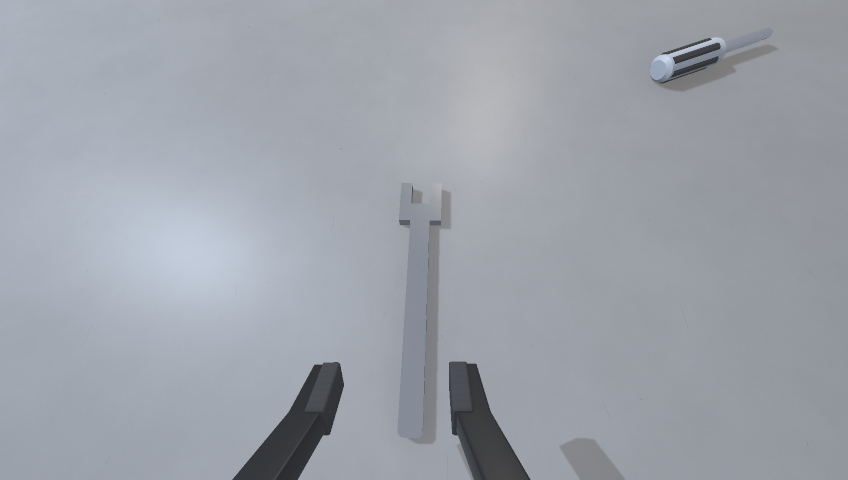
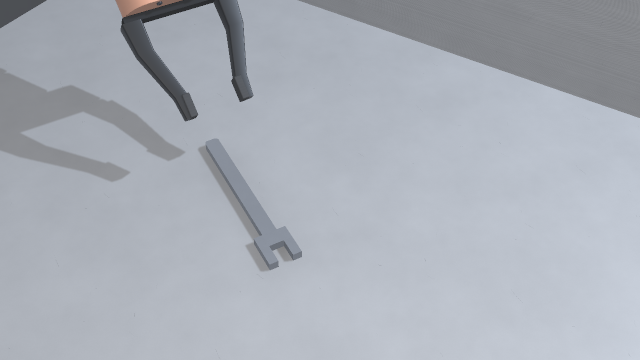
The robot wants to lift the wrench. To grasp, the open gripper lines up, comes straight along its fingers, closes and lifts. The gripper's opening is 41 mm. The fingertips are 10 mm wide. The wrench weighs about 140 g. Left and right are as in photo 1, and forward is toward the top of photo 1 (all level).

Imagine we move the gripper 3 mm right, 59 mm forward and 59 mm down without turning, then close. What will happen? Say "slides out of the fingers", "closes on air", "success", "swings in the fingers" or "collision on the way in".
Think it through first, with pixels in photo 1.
Open fingertips: (380, 275) and (446, 274)
Their height above the table: 7 mm
Way in: clear.
The fingers overlap it by 7 mm from their tips.
Width at the pads: 12 mm
Once gripped, the pads press on it head-on.
Weight: about 140 g
Center of mass: (417, 280)
The pads can hold that.
Answer: success
